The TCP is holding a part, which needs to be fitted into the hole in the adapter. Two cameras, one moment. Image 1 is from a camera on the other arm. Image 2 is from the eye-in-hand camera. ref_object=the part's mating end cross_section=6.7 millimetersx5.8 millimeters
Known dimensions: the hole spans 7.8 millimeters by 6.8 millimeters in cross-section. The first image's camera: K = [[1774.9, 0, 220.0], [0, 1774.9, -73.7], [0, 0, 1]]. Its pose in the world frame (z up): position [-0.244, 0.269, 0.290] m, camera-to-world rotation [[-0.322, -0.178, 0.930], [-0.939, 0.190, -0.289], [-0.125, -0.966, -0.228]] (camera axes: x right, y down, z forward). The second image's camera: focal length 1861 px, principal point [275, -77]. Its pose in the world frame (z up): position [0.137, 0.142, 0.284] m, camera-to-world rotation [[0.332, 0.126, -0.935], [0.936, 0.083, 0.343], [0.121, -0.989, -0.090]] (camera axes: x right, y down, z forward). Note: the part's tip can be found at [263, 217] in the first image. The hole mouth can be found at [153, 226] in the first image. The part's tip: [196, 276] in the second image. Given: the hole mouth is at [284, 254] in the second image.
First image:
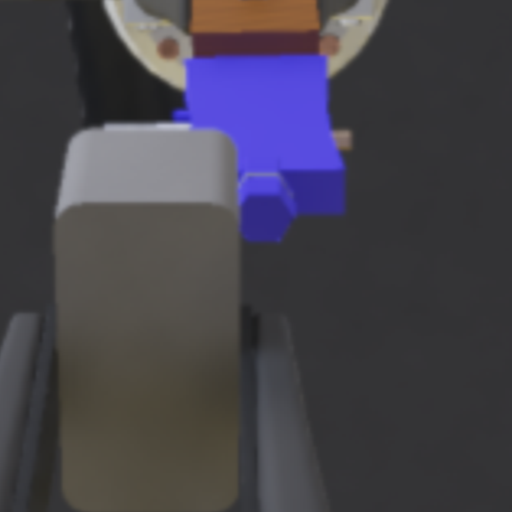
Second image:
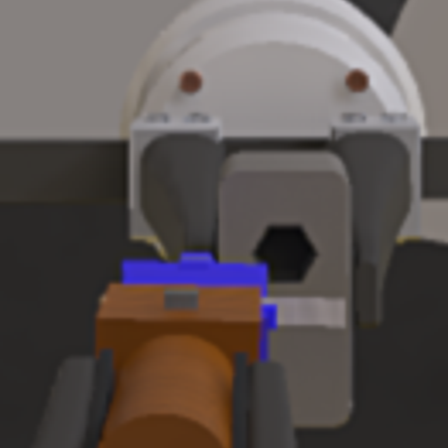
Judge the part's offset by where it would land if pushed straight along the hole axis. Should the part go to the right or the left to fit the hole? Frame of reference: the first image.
It should go to the left.
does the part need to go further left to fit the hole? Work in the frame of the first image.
yes
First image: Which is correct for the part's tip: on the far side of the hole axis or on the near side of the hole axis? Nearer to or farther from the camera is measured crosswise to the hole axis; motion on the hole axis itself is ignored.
far side
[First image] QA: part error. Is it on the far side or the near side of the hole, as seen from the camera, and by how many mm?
Far side, 2 mm
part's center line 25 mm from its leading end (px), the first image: [258, 116]
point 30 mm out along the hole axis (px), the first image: [162, 103]
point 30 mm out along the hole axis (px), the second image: [288, 301]
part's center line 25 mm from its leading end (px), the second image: [188, 318]
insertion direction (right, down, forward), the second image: [-0.01, 0.00, 1.00]
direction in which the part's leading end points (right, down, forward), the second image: [-0.01, 0.00, 1.00]
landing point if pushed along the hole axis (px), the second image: [197, 268]
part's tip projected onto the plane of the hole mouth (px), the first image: [264, 242]
